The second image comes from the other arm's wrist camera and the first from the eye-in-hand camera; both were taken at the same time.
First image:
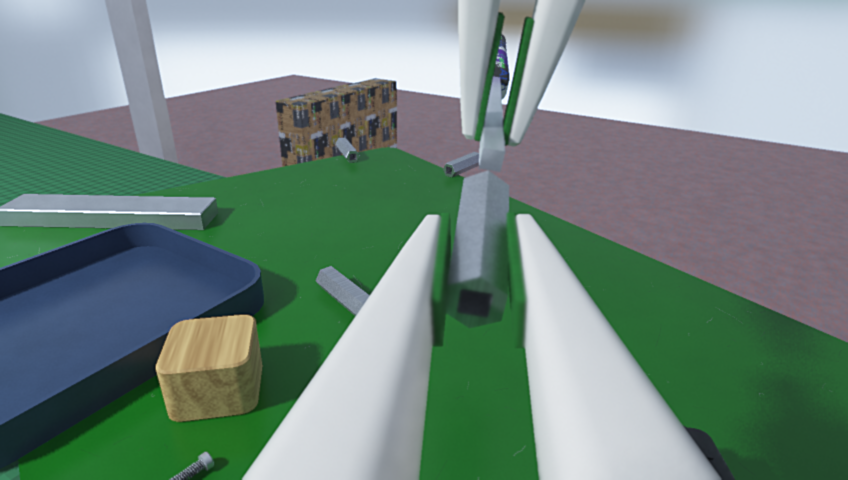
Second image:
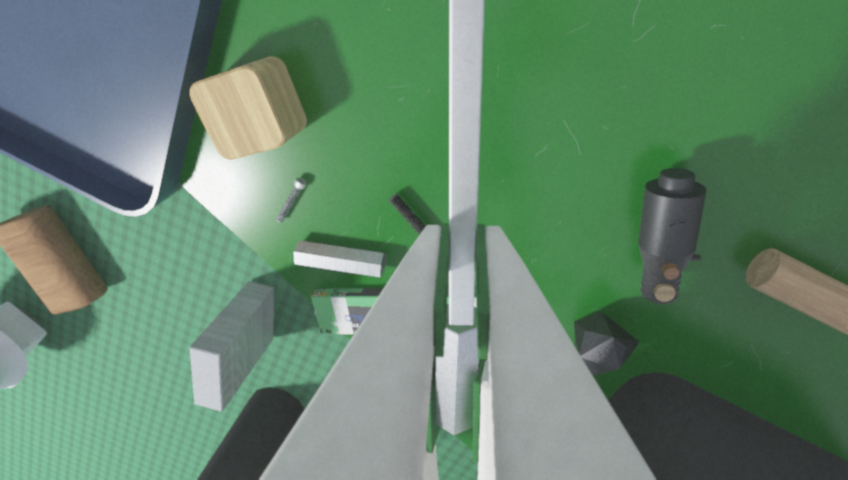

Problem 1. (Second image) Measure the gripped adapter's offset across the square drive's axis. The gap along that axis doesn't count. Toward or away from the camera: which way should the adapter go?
Toward the camera
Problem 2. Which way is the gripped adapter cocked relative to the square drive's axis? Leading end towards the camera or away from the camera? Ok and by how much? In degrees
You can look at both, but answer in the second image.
towards, 4°
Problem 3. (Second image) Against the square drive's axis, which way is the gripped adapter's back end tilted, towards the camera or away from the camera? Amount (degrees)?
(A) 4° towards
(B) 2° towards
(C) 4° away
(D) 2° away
C
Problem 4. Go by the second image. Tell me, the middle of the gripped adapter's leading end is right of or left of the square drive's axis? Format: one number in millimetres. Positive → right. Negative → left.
-0.6
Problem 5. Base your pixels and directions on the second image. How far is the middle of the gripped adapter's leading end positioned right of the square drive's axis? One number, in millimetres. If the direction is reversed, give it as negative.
-0.6
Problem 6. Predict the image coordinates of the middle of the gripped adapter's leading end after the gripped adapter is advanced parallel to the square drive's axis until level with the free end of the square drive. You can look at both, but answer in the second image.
(459, 299)
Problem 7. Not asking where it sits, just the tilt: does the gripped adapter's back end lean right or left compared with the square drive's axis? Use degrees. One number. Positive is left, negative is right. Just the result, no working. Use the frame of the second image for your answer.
1
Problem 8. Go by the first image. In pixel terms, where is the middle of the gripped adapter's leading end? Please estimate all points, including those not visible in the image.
(484, 192)
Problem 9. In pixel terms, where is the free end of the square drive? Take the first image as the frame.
(491, 160)
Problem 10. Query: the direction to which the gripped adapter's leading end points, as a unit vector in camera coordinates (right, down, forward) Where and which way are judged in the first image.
[0.14, -0.56, 0.82]
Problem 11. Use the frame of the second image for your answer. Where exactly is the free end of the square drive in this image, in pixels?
(461, 316)
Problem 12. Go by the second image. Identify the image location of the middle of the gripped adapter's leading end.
(459, 316)
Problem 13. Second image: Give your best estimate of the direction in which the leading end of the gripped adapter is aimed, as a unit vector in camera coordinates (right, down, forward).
[-0.01, -0.81, -0.59]
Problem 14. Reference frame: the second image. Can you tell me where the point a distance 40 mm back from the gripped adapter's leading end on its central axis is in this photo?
(455, 403)
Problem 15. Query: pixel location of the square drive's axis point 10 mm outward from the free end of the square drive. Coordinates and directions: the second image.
(461, 344)
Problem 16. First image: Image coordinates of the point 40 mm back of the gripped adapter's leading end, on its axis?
(476, 282)
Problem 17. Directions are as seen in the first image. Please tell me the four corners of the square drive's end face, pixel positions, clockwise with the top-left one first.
(482, 147), (505, 151), (500, 172), (478, 168)
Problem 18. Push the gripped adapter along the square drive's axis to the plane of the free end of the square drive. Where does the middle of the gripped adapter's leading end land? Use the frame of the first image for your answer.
(484, 183)
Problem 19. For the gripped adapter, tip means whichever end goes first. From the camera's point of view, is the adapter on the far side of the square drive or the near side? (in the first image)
The far side
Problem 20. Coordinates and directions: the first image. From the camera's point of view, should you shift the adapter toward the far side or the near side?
The near side
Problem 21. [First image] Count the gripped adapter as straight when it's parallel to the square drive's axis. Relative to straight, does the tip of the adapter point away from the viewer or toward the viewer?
toward
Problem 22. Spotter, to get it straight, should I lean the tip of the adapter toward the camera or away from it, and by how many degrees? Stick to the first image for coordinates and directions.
Away from the camera, 3°
